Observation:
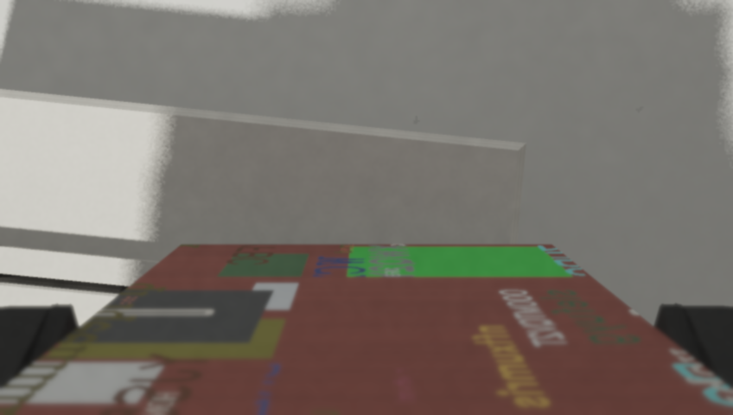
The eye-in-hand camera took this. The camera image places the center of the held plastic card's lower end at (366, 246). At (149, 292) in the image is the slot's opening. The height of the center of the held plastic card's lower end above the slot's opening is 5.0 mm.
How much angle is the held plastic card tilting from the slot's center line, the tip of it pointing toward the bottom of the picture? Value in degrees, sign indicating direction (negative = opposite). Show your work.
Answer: Tip at (366, 246)
50 mm back along its center line: (366, 341)
If it were straight, that would be at (378, 241)
The difference has a component of 100.0 px toward the bottom of the picture
At about 11.15 px/mm, that's 100.0 / 11.15 = 9.0 mm
Its rear end leans asin(9.0 / 50) = 10° that way, so its tip points toward the top of the picture
So: -10
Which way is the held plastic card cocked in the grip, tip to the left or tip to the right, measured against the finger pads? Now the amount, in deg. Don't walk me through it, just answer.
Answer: 0°
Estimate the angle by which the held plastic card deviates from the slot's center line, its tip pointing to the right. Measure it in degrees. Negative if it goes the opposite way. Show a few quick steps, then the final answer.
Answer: Tip at (366, 246)
50 mm back along its center line: (366, 341)
If it were straight, that would be at (378, 241)
The difference has a component of 11.8 px to the left
At about 11.1 px/mm, that's 11.8 / 11.1 = 1.1 mm
Its rear end leans asin(1.1 / 50) = 1° that way, so its tip points to the right
So: 1
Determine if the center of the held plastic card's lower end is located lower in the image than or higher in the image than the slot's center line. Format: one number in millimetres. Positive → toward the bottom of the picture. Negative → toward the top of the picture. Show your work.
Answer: Tip at (366, 246), slot at (149, 292)
Gap along the axis ≈ 5.0 mm
Pushed straight in, it lands at (365, 247)
Its miss has a component of 45.6 px toward the top of the picture
Scale that way ≈ 6.63 px/mm
Offset = 45.6 / 6.63 = 6.9 mm
So: -6.9
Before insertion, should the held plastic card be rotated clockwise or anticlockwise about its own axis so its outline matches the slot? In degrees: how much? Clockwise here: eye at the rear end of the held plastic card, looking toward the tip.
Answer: clockwise, 6°
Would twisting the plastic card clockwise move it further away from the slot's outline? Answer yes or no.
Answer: No
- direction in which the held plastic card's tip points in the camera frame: [0.00, -0.13, 0.99]
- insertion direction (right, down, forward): [-0.02, 0.05, 1.00]
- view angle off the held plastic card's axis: 10°
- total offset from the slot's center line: 33.3 mm
